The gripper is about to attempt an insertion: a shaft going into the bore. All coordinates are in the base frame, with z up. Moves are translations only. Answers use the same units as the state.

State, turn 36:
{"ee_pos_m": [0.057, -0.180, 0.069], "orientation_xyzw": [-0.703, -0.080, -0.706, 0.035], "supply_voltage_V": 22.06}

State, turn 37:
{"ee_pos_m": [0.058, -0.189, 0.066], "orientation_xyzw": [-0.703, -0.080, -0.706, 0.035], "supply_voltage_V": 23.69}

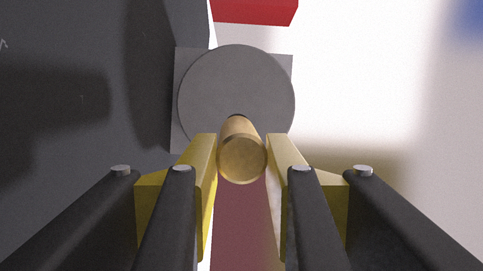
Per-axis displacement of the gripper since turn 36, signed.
[0.001, -0.009, -0.003]

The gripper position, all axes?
[0.058, -0.189, 0.066]

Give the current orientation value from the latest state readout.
[-0.703, -0.080, -0.706, 0.035]
